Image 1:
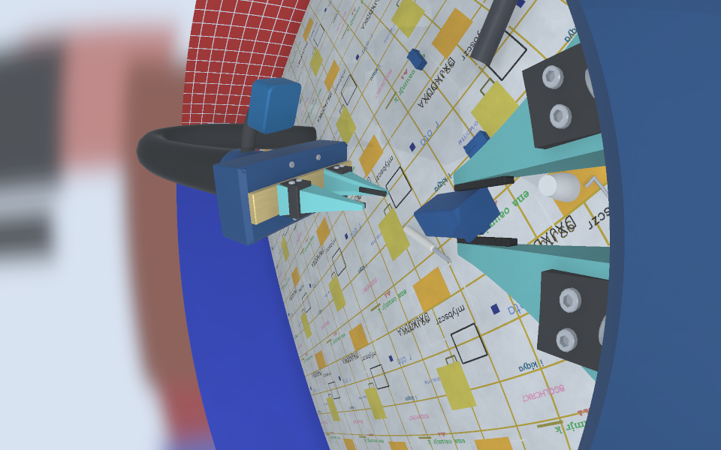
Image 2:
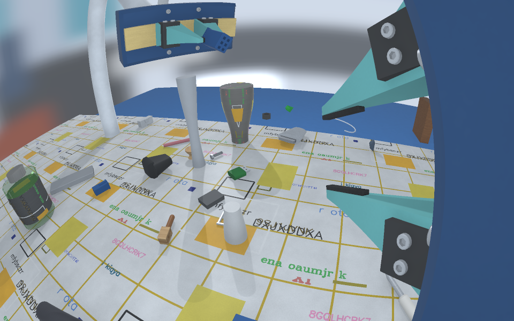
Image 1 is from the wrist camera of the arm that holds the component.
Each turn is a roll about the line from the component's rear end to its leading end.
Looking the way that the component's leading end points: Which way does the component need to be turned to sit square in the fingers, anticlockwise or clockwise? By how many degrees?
Clockwise, 31 deg
